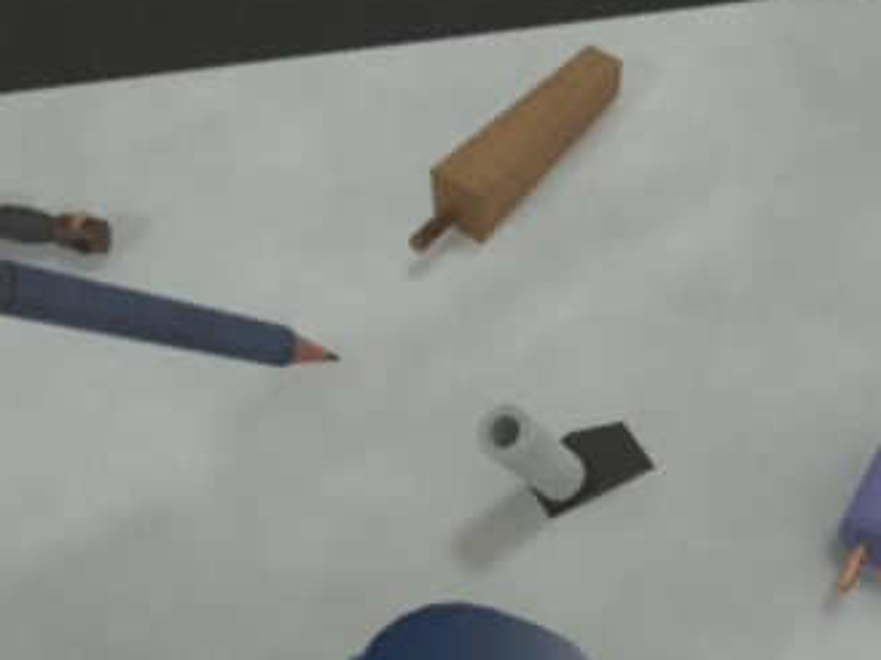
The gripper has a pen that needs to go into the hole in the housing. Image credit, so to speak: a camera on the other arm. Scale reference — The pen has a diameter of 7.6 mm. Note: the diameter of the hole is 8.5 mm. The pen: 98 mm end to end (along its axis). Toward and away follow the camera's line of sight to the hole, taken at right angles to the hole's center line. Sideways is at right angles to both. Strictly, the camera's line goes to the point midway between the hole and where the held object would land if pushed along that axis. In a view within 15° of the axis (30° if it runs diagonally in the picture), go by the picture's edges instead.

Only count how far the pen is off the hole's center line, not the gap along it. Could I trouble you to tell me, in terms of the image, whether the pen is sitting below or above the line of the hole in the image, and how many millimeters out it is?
Below, 8.3 mm

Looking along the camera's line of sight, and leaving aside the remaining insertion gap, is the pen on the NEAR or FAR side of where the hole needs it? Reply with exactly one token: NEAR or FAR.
FAR

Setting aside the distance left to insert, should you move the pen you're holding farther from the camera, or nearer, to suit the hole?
Nearer

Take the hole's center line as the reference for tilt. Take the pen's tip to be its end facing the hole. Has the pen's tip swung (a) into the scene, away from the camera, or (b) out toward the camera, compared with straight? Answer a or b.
b

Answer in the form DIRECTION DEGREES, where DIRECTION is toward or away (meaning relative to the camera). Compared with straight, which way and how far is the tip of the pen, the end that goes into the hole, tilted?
toward 5

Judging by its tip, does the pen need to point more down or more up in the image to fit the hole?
down

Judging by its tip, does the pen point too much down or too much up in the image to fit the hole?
up
